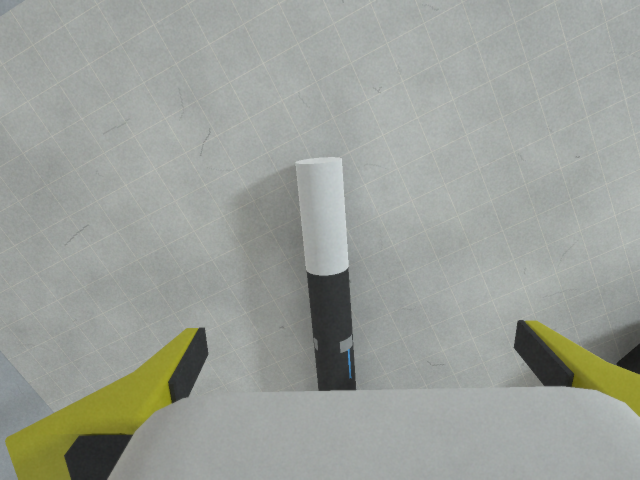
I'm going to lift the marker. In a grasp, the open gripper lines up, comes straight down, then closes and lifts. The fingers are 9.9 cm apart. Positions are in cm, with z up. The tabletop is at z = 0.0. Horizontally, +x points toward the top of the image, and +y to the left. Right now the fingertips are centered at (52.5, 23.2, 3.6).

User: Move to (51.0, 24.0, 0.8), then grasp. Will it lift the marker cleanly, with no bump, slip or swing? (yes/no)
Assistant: yes

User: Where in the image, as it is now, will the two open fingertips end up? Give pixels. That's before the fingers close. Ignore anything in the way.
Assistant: (209, 336) and (455, 330)

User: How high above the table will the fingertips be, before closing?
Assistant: 0.8 cm

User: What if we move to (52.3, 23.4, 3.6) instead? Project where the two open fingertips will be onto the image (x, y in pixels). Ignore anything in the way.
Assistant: (202, 345) and (508, 339)

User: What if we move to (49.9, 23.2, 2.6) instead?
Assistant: (221, 388) and (491, 382)

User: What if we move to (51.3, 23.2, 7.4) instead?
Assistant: (168, 471) and (578, 464)
